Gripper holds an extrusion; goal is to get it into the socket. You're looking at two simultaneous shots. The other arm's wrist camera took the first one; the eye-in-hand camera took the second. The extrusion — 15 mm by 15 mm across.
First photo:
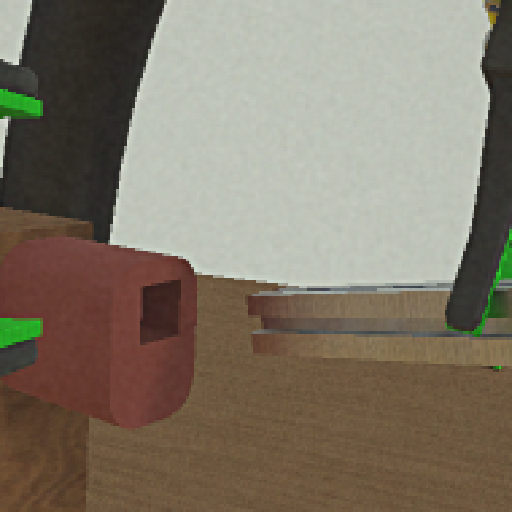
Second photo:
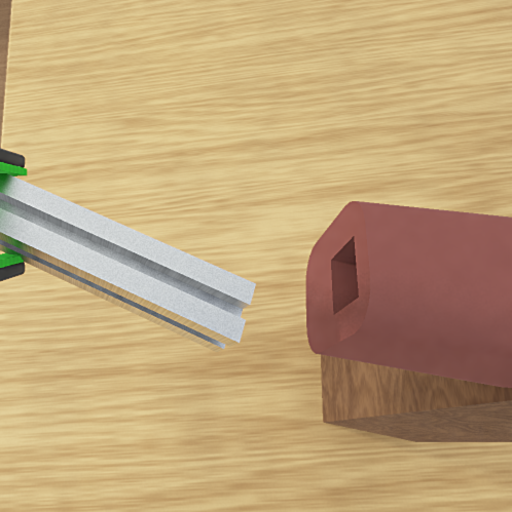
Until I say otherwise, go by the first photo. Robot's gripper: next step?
Swing the extrusion's rear end 8° toward the bottom of the picture and 16° to the far side, pivoting on its tip. Shift the extrusion 4.3 mm toward the bottom of the picture and 14.6 mm to the near side. Then guide it straight in.
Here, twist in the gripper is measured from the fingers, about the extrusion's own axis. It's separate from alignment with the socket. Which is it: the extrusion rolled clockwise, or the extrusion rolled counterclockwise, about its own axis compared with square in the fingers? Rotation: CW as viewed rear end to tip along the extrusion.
counterclockwise
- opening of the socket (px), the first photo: (160, 311)
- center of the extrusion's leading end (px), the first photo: (271, 319)
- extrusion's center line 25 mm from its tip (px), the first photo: (342, 320)
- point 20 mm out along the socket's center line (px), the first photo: (220, 325)
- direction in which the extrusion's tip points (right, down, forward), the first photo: [-0.60, 0.09, 0.79]
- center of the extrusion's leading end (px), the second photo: (235, 319)
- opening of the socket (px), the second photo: (343, 276)
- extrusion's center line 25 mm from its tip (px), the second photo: (141, 276)
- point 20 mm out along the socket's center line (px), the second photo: (258, 264)
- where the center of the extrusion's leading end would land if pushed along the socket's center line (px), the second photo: (346, 338)
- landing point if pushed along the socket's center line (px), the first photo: (197, 303)
